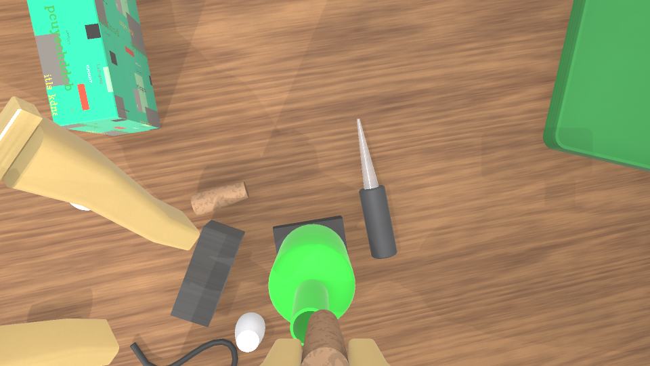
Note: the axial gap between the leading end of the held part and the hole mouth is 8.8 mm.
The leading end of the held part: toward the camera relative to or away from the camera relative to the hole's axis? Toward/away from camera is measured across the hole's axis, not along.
toward
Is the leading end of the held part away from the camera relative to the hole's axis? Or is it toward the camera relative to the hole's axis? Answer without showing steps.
toward
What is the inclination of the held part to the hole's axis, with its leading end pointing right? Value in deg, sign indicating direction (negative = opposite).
0.0
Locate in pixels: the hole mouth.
[310, 327]
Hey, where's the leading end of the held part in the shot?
[323, 324]
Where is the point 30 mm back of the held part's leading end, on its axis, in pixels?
[324, 357]
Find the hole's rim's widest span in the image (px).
35 px
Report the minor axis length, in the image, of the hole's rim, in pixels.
33 px
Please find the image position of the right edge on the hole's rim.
[327, 327]
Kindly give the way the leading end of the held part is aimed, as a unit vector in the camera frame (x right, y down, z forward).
[-0.02, -0.02, 1.00]
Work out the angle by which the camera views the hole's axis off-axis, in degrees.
24.6 degrees
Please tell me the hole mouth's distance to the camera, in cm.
18.7 cm
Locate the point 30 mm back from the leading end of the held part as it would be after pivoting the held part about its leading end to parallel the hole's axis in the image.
[324, 361]
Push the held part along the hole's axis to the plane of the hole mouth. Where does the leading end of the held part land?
[322, 315]
